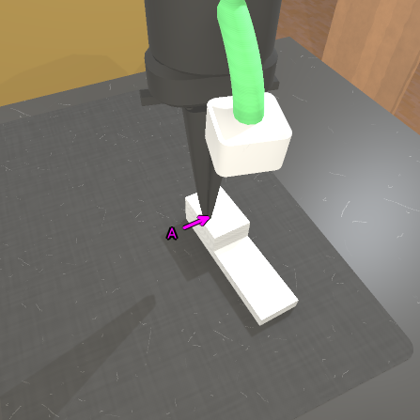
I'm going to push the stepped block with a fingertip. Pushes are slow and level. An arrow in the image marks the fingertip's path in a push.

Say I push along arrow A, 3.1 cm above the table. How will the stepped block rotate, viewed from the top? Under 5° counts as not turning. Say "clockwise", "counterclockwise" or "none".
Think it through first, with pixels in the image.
The push goes from (184, 227) to (207, 217).
In the image, it goes mostly right.
The center of mass is at (227, 237). Projected to the push's height, it's at (228, 228).
The push's line passes above the center of mass.
Pushing right, above the center of mass, turns it clockwise.
Answer: clockwise
